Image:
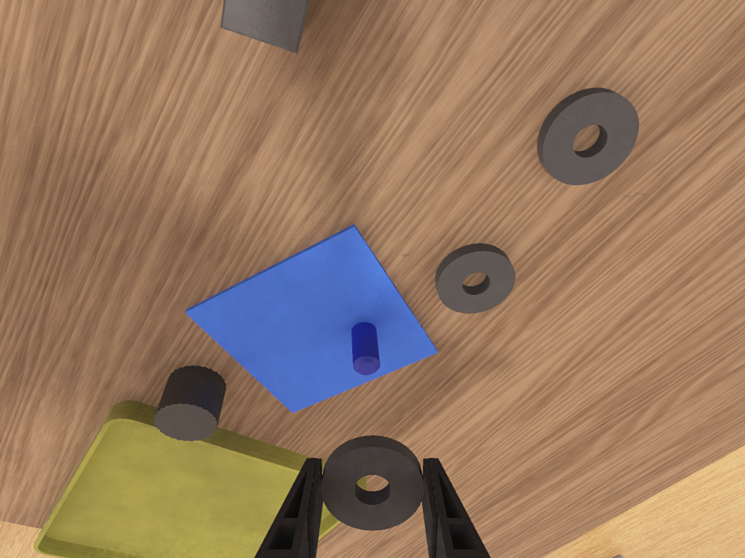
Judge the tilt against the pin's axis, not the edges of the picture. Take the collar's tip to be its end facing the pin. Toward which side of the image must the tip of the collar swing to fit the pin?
Left

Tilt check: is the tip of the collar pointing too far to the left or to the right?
right

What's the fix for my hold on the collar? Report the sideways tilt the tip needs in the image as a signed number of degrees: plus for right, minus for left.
-3°

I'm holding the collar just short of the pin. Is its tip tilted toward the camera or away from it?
Away from the camera.

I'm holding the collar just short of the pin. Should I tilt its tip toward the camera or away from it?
Toward the camera.

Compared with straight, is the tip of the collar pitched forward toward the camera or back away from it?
The tip is pitched back away from the camera.

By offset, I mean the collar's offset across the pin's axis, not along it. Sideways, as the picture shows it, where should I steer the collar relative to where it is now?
Further right
